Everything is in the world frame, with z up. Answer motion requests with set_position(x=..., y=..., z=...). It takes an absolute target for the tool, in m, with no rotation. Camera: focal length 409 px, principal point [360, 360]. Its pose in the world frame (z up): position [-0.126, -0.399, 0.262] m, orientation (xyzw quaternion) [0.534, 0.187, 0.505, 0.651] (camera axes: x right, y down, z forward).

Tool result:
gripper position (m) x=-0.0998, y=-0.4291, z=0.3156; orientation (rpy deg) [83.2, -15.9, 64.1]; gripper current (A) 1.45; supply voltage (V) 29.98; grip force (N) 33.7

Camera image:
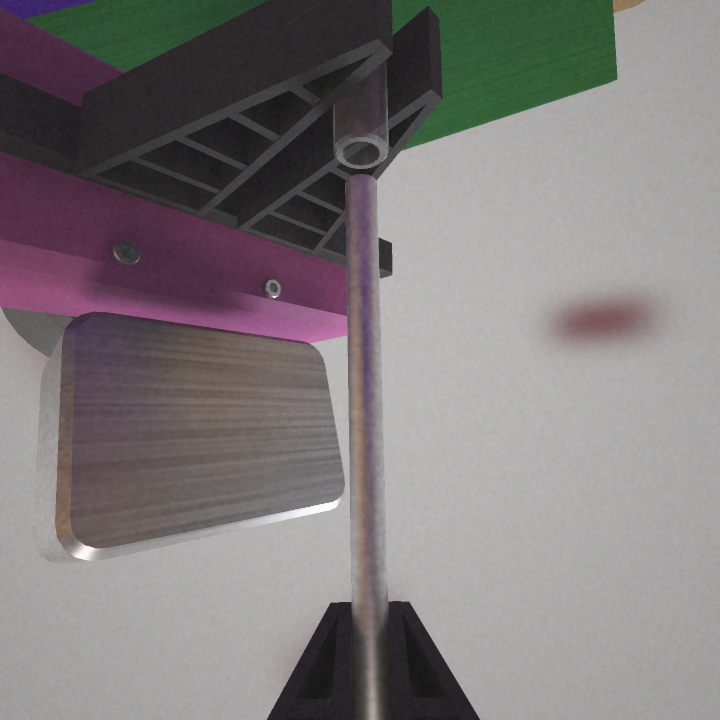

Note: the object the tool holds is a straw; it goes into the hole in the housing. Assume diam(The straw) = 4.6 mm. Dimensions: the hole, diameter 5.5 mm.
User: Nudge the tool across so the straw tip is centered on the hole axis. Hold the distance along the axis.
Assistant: set_position(x=-0.0998, y=-0.4290, z=0.3156)
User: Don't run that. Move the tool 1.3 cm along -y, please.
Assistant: set_position(x=-0.0998, y=-0.4421, z=0.3156)
